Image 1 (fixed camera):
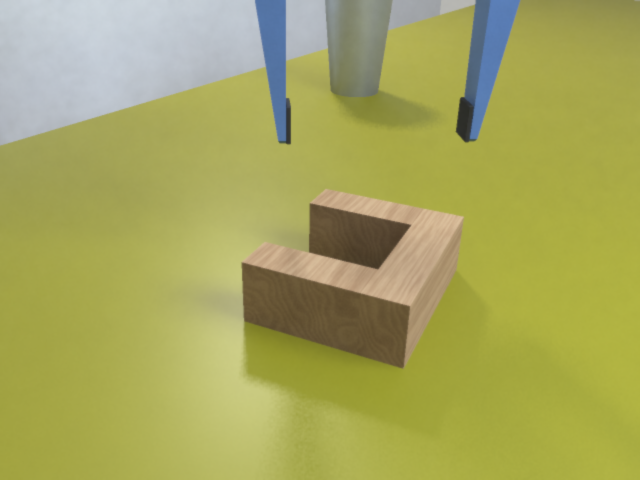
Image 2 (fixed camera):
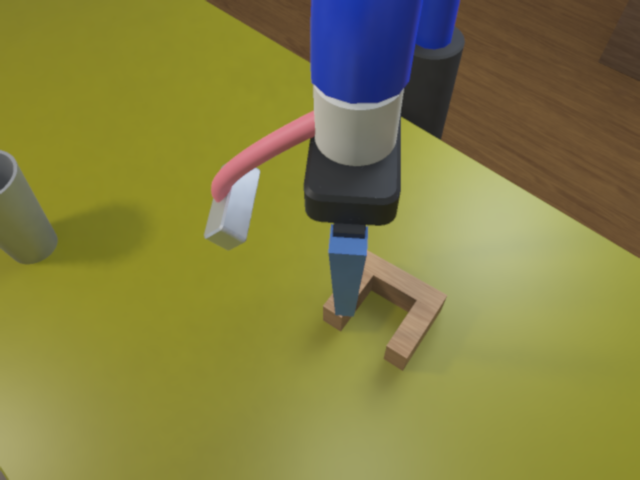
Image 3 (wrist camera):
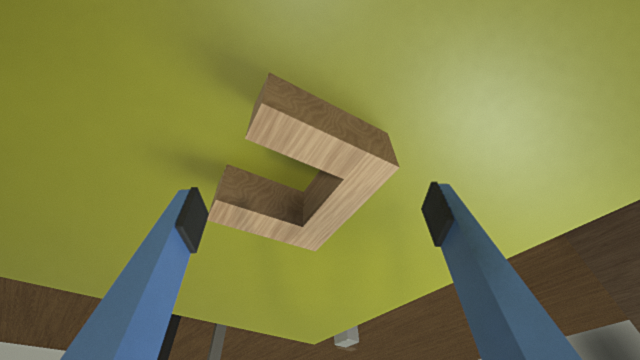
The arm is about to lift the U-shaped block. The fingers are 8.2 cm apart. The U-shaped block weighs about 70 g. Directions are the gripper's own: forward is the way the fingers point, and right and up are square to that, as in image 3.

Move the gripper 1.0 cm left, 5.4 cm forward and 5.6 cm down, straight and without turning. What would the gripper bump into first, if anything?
The U-shaped block

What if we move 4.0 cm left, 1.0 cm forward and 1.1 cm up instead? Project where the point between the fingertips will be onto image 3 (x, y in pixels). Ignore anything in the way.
(205, 159)

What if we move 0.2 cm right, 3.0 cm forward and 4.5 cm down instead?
(320, 212)
